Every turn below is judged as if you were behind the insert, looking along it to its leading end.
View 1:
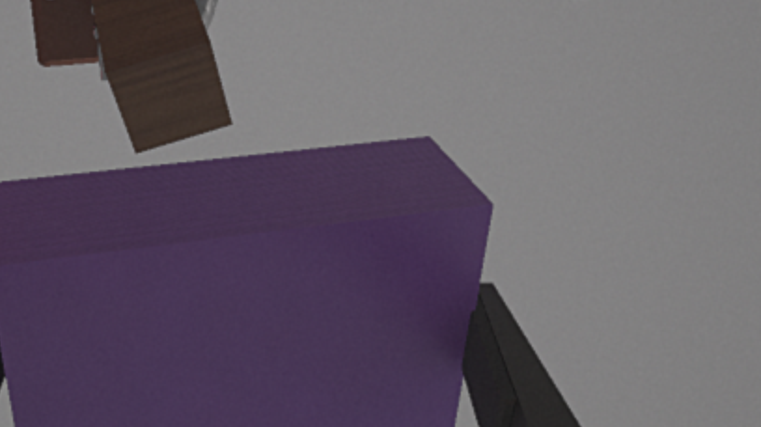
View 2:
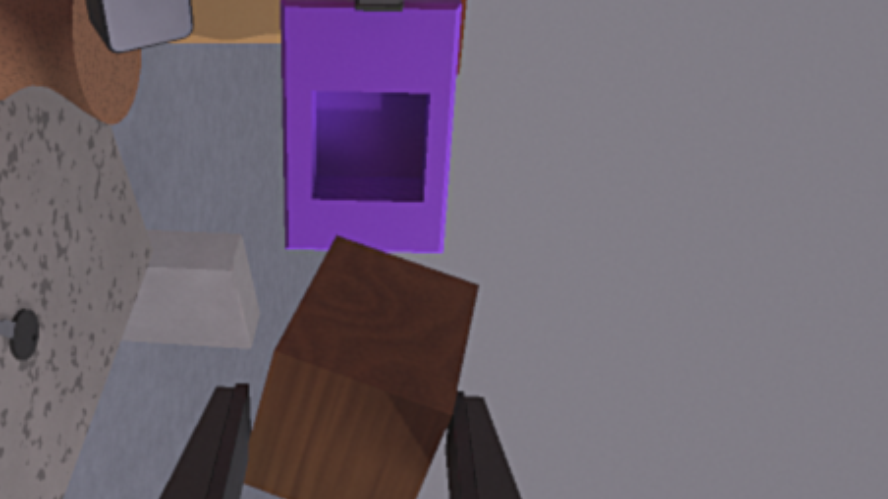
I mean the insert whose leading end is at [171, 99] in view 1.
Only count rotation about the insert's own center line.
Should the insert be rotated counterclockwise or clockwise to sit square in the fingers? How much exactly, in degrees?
14.2° counterclockwise
